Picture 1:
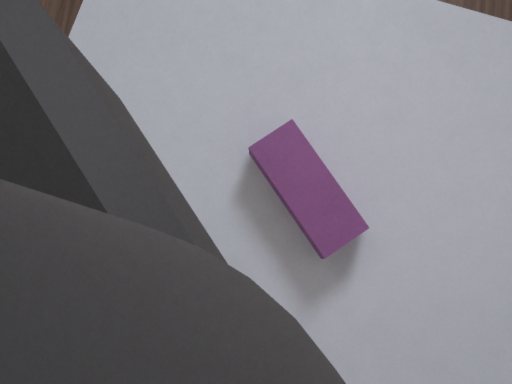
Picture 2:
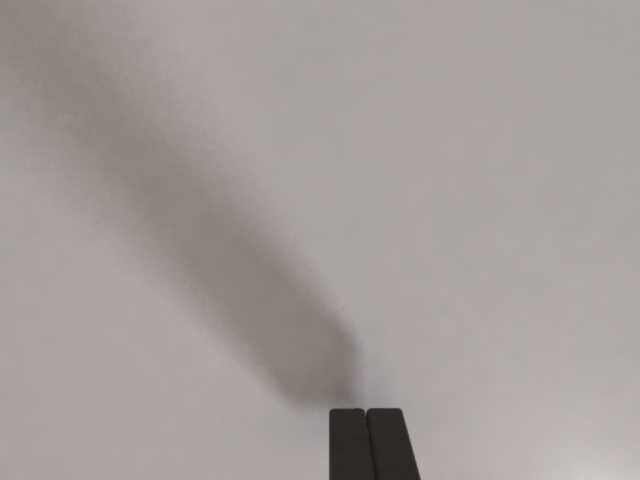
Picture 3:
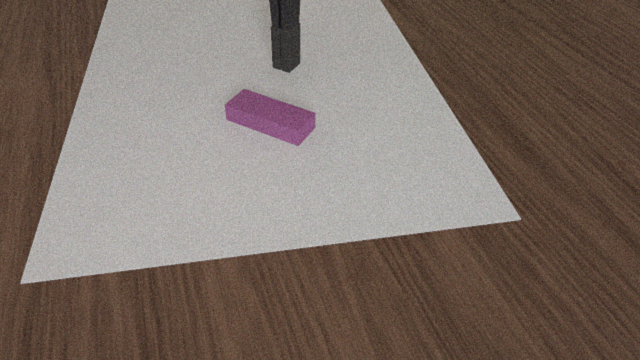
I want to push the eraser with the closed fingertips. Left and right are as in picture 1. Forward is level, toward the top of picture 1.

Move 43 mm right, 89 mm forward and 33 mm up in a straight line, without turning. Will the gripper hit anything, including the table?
No.
